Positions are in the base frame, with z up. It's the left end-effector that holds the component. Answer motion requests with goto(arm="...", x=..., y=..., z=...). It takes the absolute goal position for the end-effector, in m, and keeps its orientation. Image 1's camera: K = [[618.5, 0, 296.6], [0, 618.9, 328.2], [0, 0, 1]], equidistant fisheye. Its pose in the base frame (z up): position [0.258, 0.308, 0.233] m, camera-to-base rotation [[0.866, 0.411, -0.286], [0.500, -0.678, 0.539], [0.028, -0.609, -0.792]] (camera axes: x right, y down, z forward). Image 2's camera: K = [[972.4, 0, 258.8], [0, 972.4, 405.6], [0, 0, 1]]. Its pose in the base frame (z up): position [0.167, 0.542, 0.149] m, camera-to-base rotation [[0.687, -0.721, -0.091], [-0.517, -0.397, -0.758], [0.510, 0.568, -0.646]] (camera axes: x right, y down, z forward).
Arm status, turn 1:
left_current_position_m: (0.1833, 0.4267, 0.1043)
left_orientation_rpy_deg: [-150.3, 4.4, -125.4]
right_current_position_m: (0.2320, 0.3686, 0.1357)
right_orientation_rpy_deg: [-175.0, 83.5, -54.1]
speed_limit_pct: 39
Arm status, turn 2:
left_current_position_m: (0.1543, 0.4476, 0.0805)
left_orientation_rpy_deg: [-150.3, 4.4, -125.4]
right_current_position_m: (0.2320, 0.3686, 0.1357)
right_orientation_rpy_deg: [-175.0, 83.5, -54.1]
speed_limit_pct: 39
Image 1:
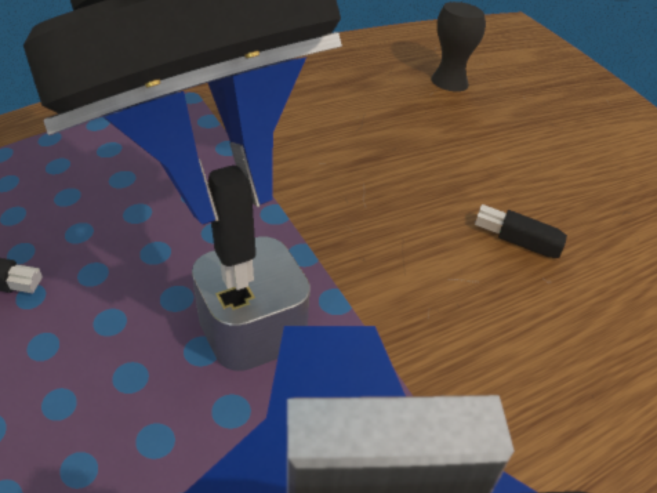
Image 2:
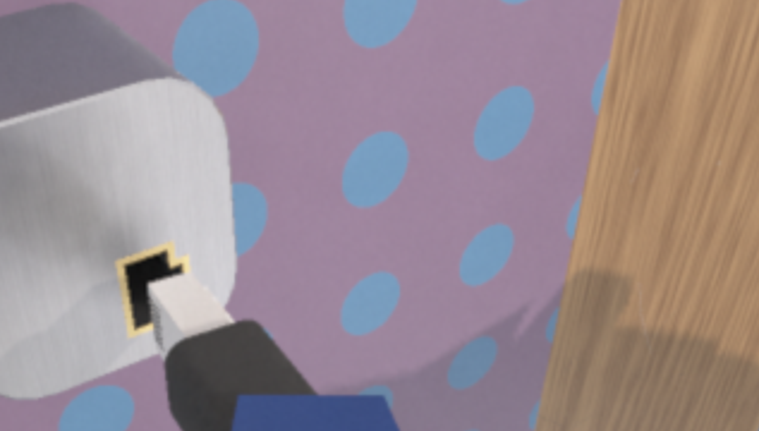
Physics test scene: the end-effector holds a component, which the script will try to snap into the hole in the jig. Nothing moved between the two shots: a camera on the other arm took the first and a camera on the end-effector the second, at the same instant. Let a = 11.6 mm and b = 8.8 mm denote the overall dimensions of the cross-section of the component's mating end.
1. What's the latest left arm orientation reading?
[-150.3, 4.4, -125.4]
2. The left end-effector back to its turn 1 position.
goto(arm="left", x=0.1833, y=0.4267, z=0.1043)
